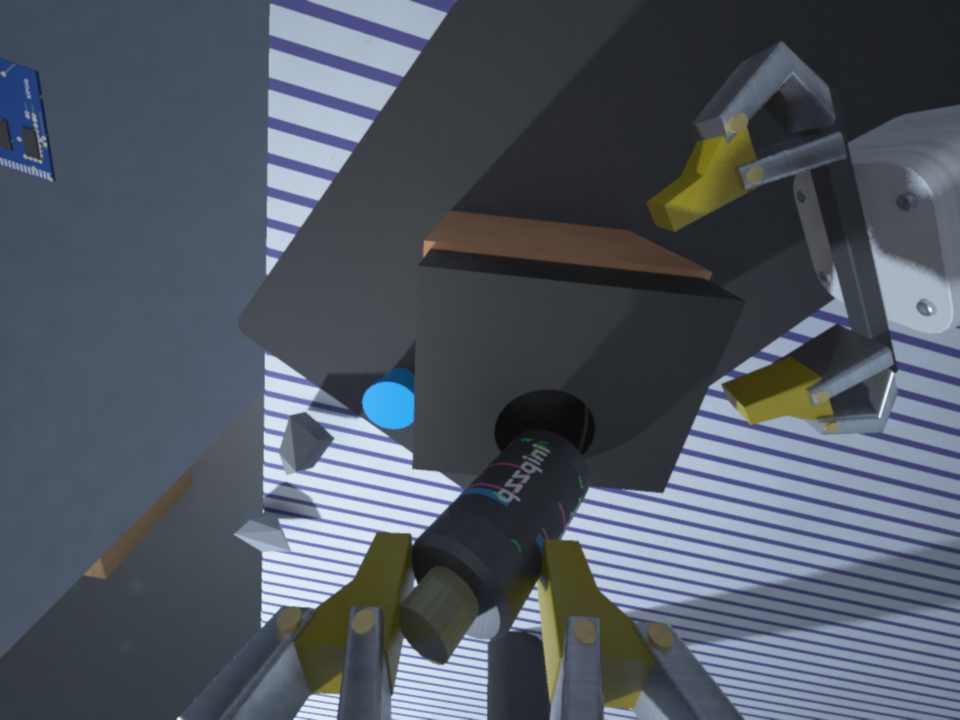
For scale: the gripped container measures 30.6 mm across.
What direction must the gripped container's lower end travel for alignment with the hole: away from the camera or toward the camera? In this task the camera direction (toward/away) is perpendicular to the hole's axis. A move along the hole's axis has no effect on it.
toward

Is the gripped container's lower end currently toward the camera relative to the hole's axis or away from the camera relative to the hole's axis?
away

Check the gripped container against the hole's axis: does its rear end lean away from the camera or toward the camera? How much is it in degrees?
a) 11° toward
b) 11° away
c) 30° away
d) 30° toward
a

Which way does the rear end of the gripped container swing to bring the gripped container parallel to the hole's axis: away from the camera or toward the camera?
away

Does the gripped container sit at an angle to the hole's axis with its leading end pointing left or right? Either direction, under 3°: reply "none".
right
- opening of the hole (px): (544, 432)
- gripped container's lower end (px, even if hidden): (550, 465)
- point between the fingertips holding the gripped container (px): (476, 560)
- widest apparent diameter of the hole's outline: 101 px
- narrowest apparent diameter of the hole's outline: 80 px
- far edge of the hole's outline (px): (551, 470)
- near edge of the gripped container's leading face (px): (547, 432)
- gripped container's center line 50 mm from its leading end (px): (471, 568)
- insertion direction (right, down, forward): [0.03, -0.45, 0.89]
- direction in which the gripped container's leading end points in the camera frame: [0.55, -0.33, 0.77]
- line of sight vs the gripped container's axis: 42°
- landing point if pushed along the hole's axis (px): (547, 451)
